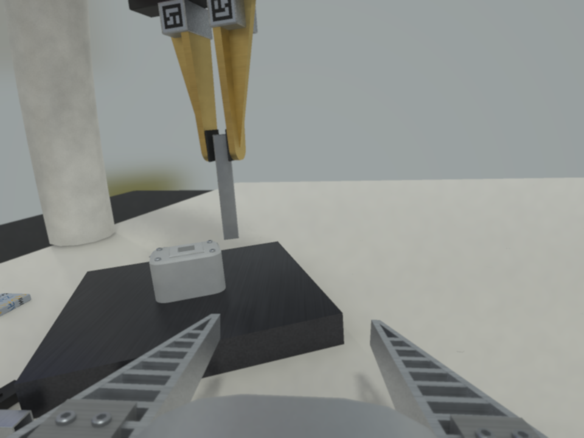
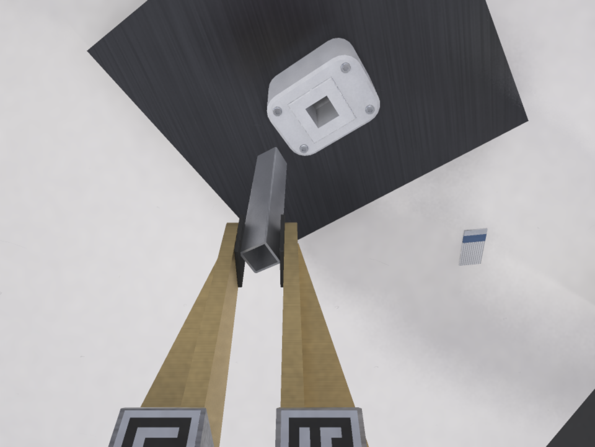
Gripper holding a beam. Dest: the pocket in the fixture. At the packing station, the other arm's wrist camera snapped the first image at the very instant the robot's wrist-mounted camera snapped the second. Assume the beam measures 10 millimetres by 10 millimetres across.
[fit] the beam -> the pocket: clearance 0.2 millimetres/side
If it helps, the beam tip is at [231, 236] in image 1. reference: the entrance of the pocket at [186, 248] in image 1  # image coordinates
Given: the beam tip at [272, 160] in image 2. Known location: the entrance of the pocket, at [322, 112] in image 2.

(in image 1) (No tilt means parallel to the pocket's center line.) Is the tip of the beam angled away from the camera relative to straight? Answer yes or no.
yes
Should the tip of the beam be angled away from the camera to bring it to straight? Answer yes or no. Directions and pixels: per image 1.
no
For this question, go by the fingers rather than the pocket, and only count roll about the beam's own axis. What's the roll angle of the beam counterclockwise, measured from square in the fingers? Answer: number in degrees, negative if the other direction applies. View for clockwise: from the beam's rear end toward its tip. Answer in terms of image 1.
29
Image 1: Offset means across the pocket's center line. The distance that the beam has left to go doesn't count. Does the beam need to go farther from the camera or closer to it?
Closer to the camera, by 7.5 mm.
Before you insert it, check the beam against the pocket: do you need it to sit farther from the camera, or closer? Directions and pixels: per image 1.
Closer
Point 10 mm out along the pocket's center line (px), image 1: [184, 233]
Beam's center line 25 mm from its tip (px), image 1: [227, 201]
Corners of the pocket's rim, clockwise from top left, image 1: [177, 247], [194, 245], [194, 249], [177, 252]
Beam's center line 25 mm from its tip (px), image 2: [268, 189]
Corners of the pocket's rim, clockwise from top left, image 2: [305, 109], [326, 95], [339, 115], [318, 128]
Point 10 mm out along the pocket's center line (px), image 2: [324, 122]
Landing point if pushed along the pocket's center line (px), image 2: [272, 158]
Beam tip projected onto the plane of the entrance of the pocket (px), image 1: [231, 239]
